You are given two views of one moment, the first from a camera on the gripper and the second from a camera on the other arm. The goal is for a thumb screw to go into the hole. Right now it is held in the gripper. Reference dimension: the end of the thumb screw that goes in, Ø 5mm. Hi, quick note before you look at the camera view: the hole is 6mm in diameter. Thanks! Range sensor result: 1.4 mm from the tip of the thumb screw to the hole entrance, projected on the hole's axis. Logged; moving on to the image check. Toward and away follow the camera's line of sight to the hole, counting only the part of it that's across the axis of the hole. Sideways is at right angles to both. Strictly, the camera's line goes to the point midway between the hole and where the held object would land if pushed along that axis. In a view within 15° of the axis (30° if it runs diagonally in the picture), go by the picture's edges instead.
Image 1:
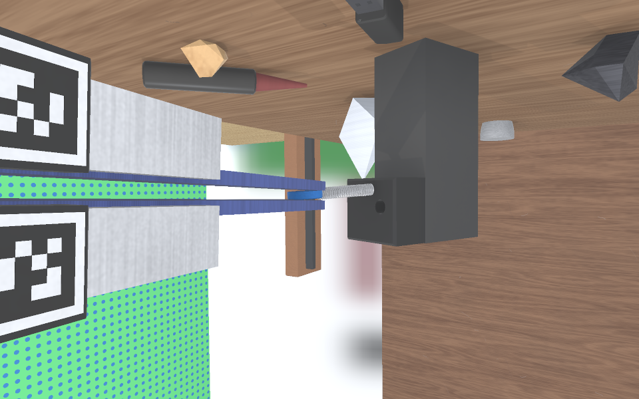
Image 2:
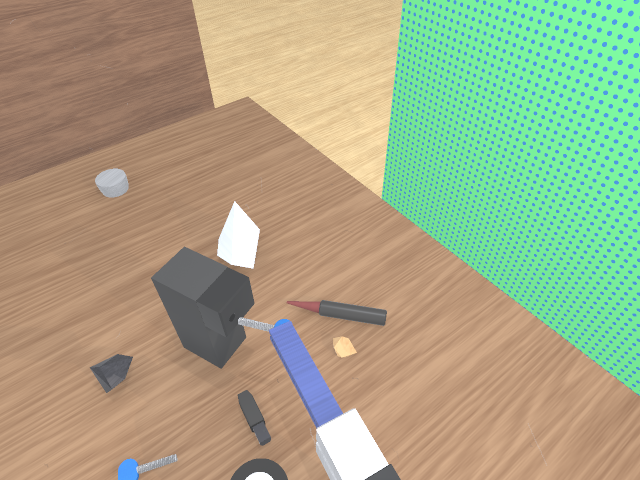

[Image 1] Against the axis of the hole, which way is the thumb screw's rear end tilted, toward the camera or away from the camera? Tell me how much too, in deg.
away, 12°

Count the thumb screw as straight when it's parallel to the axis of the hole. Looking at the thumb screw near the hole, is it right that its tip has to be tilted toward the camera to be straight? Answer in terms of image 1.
No

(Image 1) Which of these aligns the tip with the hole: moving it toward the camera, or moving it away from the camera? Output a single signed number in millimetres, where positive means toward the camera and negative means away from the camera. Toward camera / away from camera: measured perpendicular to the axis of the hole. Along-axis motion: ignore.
3.7

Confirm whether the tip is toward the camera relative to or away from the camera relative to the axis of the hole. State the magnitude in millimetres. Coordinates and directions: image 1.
away, 3.7 mm

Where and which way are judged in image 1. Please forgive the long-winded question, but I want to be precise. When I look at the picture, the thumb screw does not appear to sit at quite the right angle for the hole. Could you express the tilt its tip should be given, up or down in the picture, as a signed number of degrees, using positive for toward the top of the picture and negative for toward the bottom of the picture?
-3°

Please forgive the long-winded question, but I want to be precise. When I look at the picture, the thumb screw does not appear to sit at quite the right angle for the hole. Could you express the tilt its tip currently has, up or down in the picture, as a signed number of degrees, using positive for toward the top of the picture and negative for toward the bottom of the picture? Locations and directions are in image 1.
+3°
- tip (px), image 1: [371, 189]
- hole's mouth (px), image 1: [380, 206]
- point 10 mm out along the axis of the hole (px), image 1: [361, 207]
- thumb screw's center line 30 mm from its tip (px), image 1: [304, 194]
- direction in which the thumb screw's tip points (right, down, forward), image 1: [0.92, -0.08, 0.39]
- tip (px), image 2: [239, 320]
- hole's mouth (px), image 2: [232, 317]
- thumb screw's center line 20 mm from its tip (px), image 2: [267, 327]
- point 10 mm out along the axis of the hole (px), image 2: [244, 324]
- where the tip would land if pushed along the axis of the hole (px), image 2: [237, 319]
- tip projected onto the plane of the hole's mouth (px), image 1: [373, 189]

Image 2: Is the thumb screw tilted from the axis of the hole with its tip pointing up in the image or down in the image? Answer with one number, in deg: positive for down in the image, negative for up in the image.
12

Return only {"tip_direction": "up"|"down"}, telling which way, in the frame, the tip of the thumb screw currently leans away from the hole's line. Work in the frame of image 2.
{"tip_direction": "down"}
